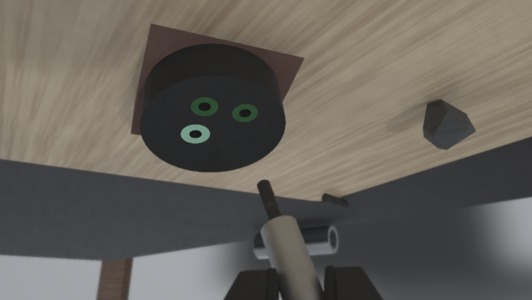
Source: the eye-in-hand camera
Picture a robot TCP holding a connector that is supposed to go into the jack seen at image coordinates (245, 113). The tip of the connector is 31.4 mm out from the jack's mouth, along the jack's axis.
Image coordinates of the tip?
[262, 182]
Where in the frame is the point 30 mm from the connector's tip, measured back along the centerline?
[300, 288]
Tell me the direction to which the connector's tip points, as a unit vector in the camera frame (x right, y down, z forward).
[-0.34, -0.67, 0.66]
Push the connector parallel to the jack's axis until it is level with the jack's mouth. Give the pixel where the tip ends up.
[251, 99]
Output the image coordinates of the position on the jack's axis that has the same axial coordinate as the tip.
[254, 196]
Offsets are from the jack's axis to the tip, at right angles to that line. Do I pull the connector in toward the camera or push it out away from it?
Push it out away from the camera, 6 mm.
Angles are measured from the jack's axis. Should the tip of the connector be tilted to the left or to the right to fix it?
The tip should be tilted to the right.
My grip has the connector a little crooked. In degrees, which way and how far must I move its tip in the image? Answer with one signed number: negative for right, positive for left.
-10°
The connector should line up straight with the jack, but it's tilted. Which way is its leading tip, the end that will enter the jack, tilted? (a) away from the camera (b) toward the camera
a
